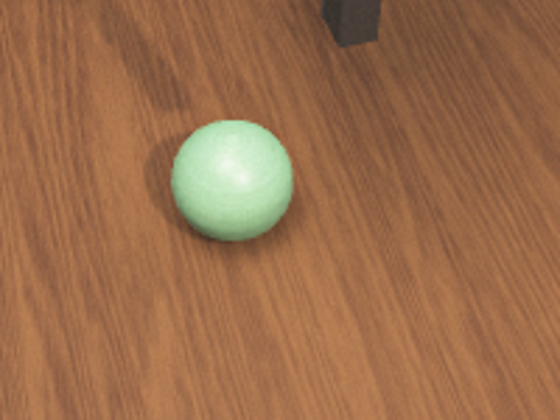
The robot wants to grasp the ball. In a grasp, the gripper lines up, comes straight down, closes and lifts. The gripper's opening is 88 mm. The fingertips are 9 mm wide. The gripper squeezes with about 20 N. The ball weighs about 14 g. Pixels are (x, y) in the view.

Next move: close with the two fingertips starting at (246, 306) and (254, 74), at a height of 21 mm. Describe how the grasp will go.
It's held firmly, and lifts cleanly.
